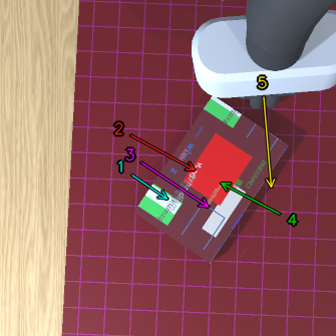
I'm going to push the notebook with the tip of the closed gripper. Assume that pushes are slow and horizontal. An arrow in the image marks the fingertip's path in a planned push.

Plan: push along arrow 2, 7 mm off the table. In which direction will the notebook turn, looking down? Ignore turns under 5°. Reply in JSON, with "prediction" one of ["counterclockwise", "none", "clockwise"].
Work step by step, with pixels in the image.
The push goes from (131, 135) to (194, 169).
In the image, it goes mostly right.
The center of mass is at (211, 179).
The push's line passes through the center of mass.
Pushing right, through the center of mass, slides it with almost no turn.
Answer: {"prediction": "none"}
